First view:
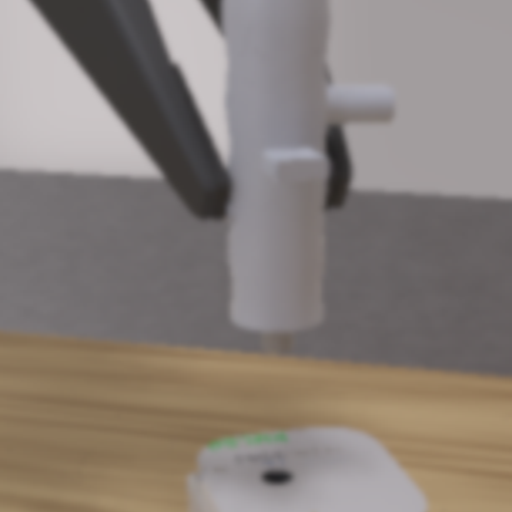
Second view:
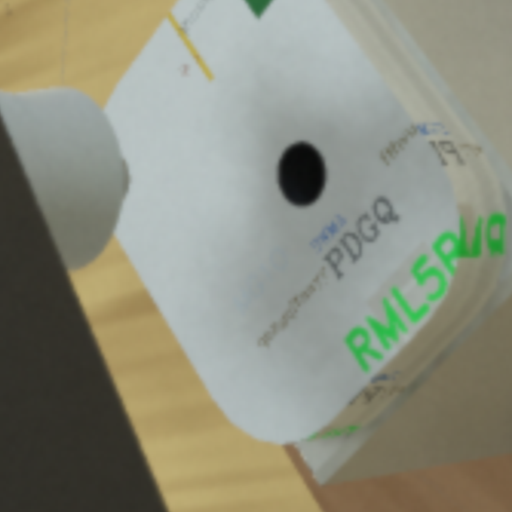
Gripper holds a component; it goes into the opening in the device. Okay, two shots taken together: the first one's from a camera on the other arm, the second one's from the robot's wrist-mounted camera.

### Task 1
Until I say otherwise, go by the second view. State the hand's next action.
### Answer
It's lined up and straight, so push it straight in.
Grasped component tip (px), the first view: x=276, y=348
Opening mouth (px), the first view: x=277, y=477
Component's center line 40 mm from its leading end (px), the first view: x=276, y=80
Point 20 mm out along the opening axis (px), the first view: x=276, y=372
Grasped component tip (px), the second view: x=109, y=178
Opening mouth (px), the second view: x=301, y=174
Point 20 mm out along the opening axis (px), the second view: x=144, y=177
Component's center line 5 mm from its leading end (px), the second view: x=65, y=179
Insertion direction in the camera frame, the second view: [0.78, -0.02, 0.62]
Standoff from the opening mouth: 24 mm
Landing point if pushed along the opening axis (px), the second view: x=301, y=174
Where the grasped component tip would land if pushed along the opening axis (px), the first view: x=277, y=477
